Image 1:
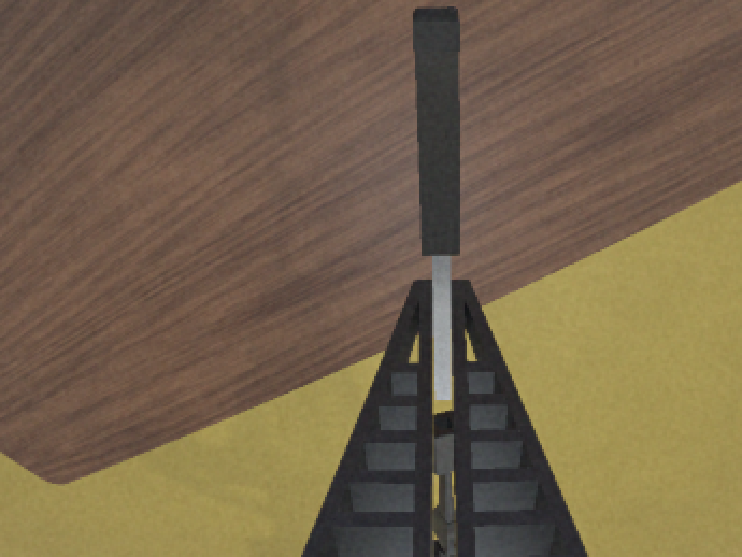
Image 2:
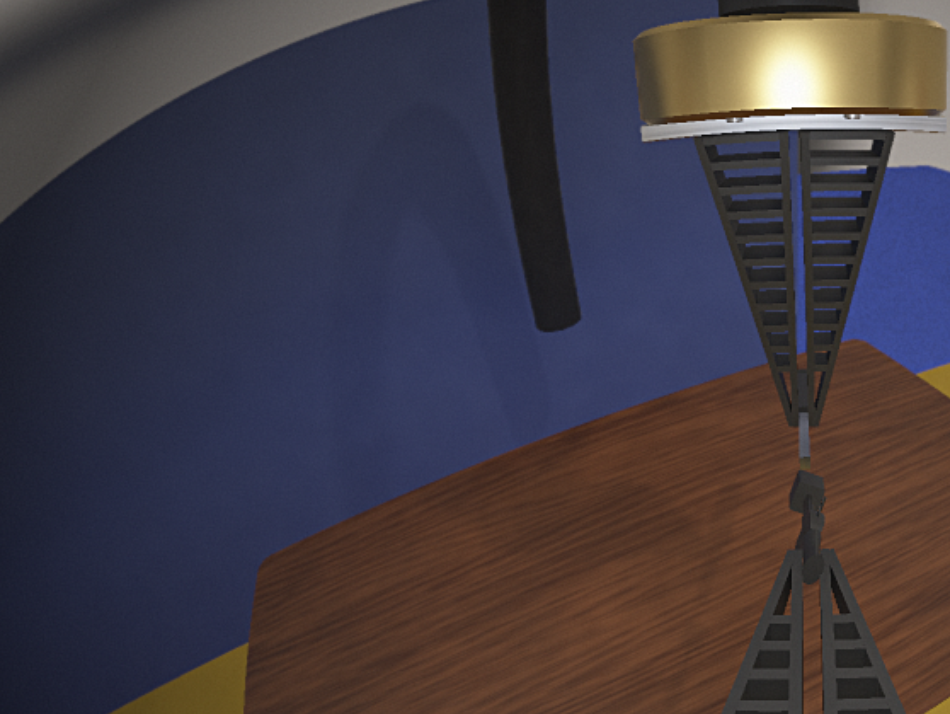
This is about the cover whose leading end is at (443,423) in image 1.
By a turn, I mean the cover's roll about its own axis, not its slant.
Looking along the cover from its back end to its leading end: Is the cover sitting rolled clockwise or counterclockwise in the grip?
clockwise
